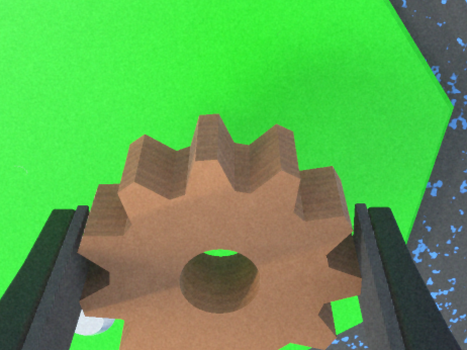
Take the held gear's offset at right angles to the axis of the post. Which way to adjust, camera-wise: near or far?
Far.

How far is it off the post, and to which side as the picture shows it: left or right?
21 mm to the right

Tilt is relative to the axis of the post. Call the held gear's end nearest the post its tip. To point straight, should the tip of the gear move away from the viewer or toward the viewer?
away
